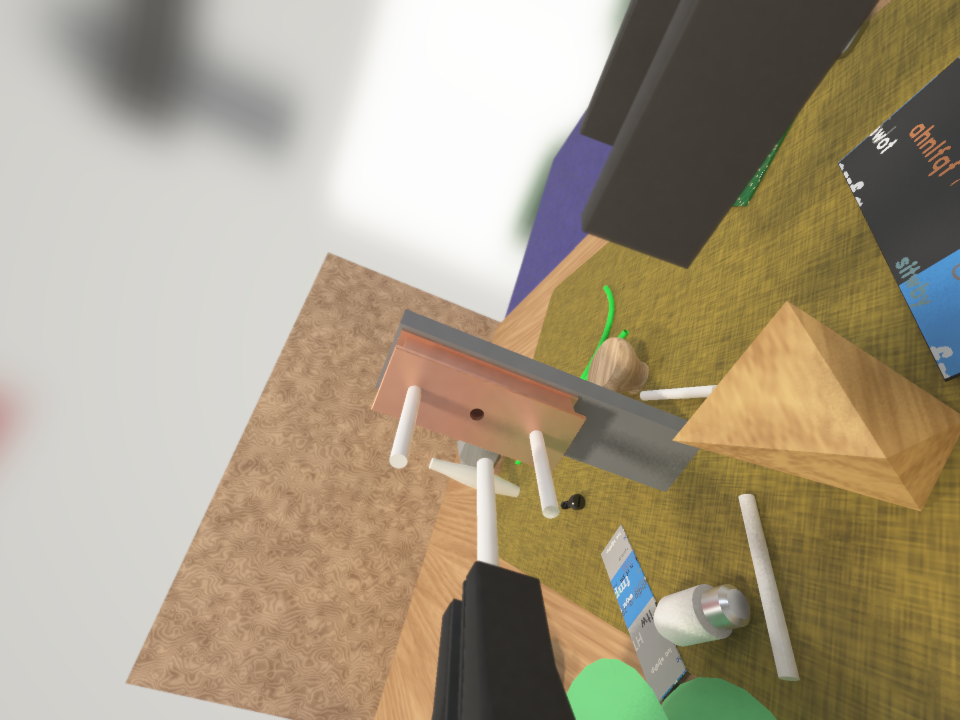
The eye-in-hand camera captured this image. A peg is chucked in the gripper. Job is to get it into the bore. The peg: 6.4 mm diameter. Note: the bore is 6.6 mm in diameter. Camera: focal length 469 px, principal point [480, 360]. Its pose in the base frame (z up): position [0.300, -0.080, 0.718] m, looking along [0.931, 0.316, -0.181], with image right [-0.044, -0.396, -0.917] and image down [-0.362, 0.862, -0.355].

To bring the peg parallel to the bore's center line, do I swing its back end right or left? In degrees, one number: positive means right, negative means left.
-0.3

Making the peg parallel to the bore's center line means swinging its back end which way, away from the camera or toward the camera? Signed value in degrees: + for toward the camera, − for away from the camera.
+0.3

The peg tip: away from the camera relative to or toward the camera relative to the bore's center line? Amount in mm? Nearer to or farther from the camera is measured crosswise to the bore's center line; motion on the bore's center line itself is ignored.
toward, 3.2 mm

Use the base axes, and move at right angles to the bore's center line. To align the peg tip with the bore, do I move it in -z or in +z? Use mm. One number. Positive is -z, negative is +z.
-1.5

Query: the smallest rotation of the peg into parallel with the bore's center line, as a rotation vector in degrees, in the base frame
[0, 0, 0]

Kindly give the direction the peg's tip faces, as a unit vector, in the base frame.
[1.00, -0.10, 0.01]
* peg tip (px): [485, 464]
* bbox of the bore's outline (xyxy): [469, 408, 484, 420]
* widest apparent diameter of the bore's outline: 14 px
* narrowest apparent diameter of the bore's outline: 12 px
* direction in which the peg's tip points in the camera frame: [-0.01, -0.44, 0.90]
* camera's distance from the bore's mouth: 21.7 cm
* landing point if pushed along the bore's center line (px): [483, 408]
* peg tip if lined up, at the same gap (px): [477, 471]
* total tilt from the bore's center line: 0.4 degrees
